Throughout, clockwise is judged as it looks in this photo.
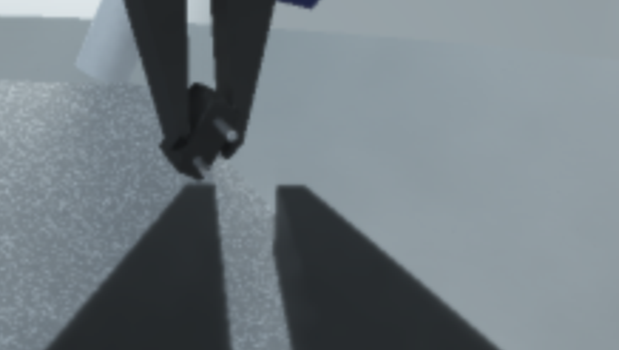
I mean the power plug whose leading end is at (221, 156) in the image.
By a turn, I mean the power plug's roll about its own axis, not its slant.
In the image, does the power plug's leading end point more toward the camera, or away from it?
Toward

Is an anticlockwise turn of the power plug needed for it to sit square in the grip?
Yes

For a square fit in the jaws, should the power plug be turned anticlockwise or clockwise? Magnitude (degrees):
Anticlockwise, 14 degrees
